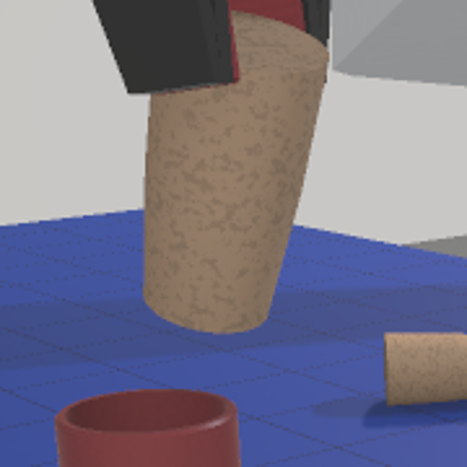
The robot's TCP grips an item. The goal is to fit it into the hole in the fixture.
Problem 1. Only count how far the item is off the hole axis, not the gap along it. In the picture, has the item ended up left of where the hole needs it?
No

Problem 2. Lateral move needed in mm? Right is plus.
-8 mm

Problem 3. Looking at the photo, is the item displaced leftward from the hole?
No

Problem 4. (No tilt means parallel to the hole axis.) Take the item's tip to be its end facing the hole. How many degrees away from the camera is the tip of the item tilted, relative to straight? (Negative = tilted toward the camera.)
16°

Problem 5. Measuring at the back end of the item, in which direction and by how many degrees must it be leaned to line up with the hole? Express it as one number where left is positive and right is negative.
+11°

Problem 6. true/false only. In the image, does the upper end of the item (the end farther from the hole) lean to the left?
false

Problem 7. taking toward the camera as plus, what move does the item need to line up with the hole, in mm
+15 mm
